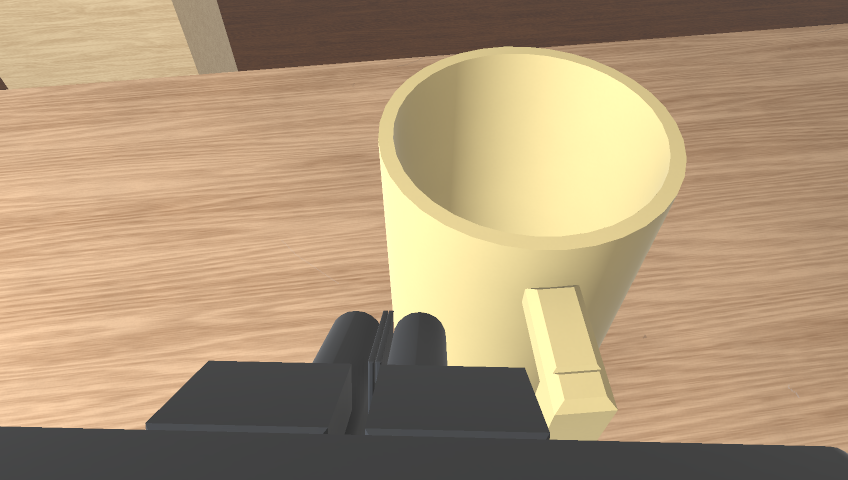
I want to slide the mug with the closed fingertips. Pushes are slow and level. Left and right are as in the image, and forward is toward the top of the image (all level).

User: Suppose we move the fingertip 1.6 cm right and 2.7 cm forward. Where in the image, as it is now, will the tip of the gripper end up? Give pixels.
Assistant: (451, 265)

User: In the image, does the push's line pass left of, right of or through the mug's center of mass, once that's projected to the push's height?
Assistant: Left of it

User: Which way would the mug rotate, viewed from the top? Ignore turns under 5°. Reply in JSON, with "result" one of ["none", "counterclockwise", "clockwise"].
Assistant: {"result": "clockwise"}

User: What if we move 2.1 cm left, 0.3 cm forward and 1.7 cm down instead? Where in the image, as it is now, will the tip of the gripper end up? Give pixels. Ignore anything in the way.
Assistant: (311, 377)

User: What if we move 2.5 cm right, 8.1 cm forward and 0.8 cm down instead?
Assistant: (474, 150)
